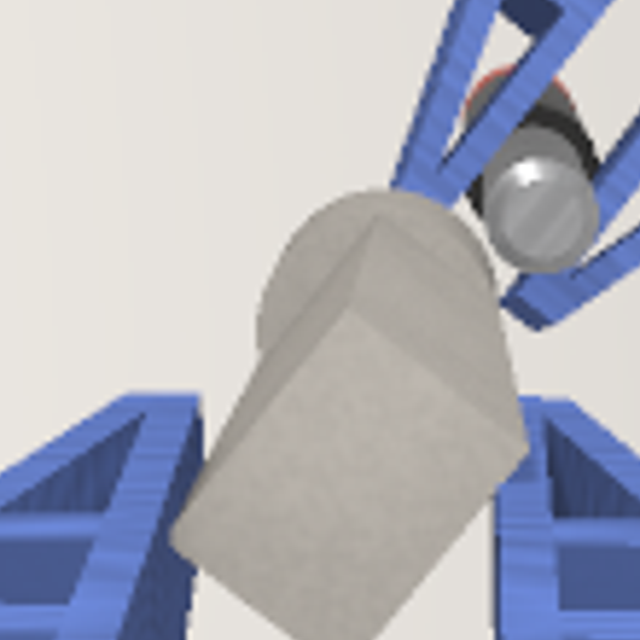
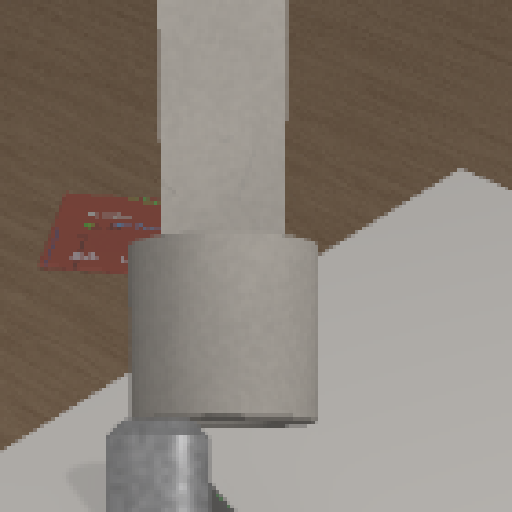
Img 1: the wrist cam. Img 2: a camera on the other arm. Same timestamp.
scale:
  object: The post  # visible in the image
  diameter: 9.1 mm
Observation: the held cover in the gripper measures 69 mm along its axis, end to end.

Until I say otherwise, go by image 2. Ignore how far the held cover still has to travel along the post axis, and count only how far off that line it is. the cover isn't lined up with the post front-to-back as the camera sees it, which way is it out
back, away from the camera
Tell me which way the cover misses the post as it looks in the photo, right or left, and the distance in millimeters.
Right, 6 millimeters
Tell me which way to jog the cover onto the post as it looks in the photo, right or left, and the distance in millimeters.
Left, 6 millimeters
